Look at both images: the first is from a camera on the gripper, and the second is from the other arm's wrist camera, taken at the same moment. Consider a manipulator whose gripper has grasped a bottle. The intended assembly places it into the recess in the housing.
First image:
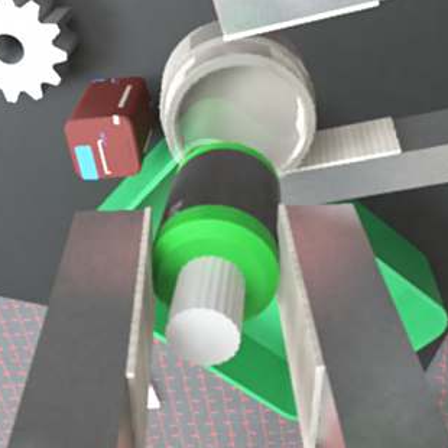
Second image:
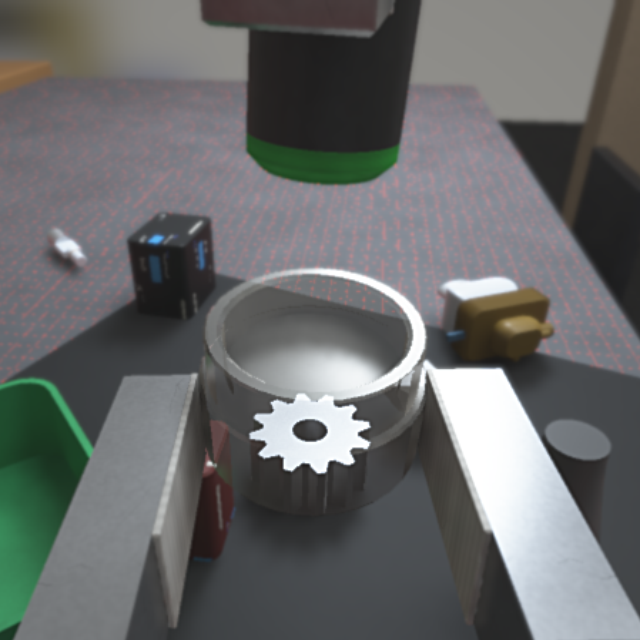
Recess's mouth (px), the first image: (241, 127)
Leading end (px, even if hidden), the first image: (227, 185)
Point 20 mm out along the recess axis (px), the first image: (247, 168)
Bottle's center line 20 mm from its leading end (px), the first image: (218, 242)
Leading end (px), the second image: (320, 167)
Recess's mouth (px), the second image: (314, 325)
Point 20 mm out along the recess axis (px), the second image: (319, 211)
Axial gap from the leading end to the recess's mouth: 24.7 mm
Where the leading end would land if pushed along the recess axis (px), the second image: (314, 309)
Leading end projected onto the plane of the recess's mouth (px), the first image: (222, 131)
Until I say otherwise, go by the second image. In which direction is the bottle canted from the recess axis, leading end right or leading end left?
Left
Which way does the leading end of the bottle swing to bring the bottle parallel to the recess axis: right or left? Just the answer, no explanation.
Right
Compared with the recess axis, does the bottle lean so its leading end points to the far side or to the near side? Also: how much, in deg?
7° to the near side
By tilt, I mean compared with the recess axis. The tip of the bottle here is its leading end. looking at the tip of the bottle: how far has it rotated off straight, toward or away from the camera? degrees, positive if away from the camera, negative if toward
-7°
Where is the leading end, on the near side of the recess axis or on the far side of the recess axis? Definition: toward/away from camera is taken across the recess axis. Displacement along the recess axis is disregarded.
Far side
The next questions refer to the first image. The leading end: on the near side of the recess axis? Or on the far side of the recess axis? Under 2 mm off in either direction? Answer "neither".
neither
